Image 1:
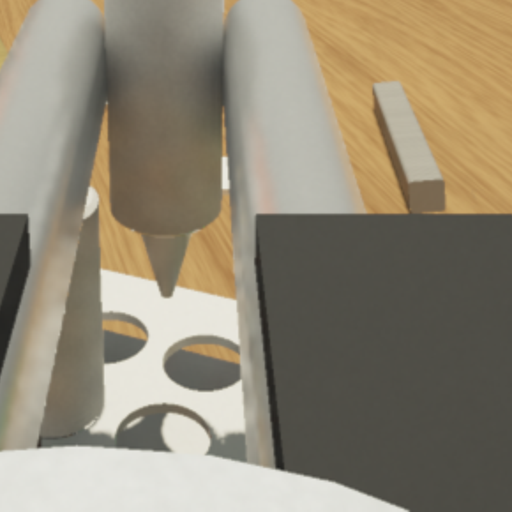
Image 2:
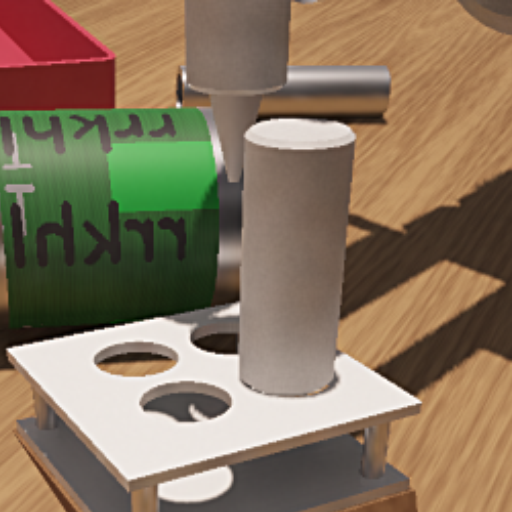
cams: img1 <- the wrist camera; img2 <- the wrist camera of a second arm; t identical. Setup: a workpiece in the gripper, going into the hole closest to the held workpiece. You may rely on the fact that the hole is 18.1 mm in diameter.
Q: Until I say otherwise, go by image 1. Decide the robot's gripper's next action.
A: It's lined up and straight, so push it straight in.
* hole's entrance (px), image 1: (162, 436)
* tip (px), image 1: (166, 294)
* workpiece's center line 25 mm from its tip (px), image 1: (165, 168)
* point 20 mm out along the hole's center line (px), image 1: (161, 346)
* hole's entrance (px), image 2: (230, 338)
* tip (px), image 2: (233, 181)
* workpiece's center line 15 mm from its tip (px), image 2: (235, 97)
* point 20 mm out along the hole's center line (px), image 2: (232, 244)
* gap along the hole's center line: 32 mm
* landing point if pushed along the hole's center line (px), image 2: (230, 334)
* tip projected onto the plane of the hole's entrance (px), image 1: (168, 441)
